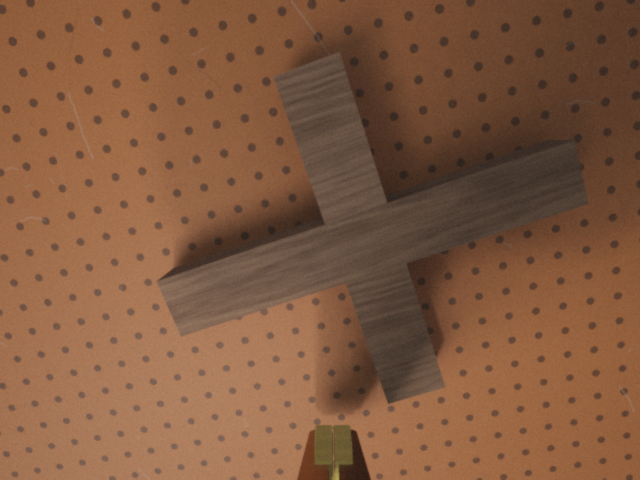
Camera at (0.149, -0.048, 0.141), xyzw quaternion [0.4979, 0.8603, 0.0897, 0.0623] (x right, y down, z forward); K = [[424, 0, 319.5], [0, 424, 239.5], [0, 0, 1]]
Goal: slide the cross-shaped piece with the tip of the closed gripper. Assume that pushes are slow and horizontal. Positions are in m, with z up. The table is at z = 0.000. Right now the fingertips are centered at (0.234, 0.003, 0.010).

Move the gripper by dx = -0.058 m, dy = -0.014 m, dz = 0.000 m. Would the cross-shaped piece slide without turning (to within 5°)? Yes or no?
No

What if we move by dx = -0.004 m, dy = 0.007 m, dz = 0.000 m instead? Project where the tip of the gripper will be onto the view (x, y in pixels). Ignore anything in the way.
(357, 435)
